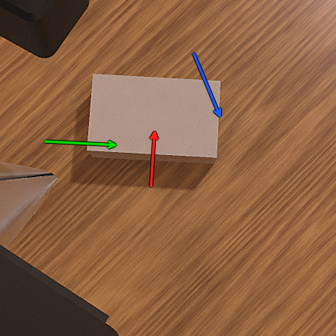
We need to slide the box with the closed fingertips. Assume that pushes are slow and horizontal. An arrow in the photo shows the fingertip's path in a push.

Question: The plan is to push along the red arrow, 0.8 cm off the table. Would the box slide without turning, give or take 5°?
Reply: Yes
